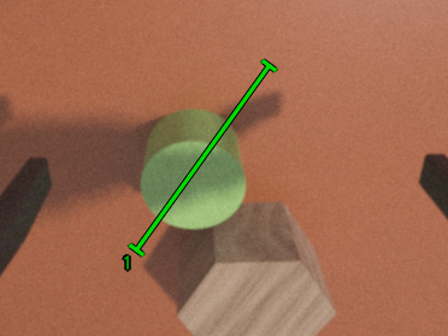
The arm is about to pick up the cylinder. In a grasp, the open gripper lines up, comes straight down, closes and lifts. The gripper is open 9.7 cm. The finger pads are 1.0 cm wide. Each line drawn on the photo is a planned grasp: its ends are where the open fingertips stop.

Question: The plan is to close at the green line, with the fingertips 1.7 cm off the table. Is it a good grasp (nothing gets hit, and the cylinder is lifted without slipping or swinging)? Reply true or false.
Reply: true
